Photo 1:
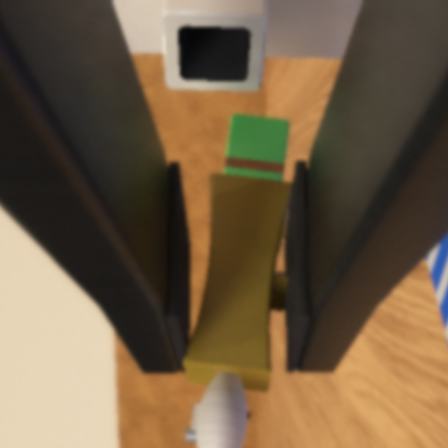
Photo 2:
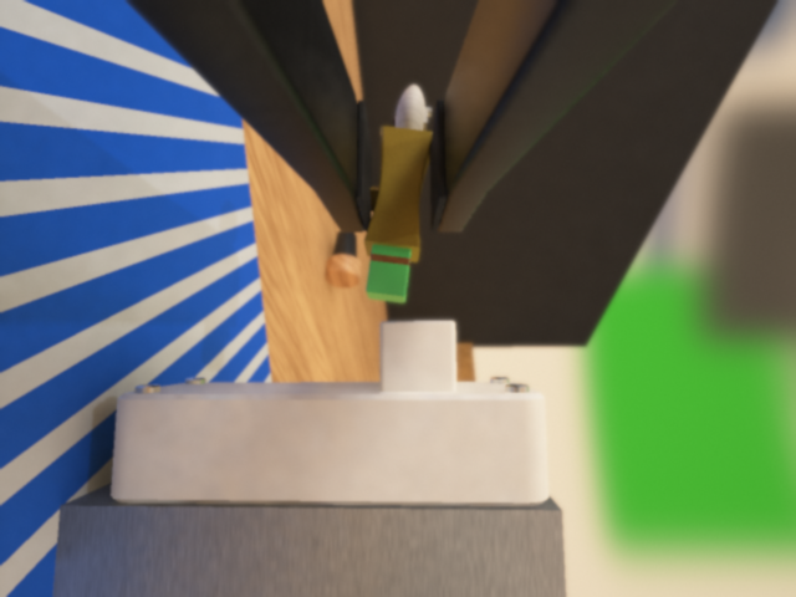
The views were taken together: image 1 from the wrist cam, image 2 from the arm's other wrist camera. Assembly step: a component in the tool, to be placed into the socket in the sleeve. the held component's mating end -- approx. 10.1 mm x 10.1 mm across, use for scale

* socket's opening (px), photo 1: [214, 55]
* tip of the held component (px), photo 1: [260, 132]
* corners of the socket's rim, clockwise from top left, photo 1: [178, 26], [250, 28], [246, 81], [180, 79]
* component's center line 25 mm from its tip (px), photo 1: [242, 267]
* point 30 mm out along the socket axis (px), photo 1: [213, 220]
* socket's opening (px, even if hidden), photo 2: [417, 322]
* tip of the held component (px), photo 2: [385, 297]
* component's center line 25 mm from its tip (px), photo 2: [398, 208]
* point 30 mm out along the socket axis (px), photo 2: [416, 200]
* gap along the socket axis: 7.1 mm
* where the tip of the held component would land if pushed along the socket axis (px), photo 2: [385, 324]
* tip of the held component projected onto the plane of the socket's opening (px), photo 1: [259, 97]
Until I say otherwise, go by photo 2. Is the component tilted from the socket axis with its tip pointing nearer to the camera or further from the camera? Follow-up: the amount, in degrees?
5 degrees nearer
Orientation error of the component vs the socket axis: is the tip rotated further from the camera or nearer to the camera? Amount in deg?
5 degrees nearer
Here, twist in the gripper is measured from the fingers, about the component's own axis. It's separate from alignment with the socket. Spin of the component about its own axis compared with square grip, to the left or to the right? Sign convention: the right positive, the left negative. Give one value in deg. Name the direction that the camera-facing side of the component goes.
0
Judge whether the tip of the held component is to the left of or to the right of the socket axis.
left
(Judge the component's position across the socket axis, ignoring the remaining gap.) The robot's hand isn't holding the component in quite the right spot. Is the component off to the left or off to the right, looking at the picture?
It's off to the left.
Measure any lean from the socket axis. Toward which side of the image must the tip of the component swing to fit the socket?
Right
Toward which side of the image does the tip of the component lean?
Left
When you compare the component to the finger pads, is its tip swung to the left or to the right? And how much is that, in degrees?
8 degrees left
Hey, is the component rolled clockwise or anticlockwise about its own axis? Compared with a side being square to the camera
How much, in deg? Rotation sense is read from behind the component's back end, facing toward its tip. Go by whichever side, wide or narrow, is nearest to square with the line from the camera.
3 degrees clockwise
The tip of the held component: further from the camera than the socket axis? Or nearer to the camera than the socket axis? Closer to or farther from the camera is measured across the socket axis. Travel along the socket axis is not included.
further
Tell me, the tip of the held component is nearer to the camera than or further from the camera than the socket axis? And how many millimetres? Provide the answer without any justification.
9.9 mm further
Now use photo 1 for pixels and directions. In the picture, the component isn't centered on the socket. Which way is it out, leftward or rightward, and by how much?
Rightward, 7.8 mm
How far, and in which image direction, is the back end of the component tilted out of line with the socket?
8° to the left
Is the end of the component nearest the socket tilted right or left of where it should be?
right
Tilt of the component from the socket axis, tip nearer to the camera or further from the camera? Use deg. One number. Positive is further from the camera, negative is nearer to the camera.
-5
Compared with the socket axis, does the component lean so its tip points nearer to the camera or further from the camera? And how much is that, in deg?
5 degrees nearer
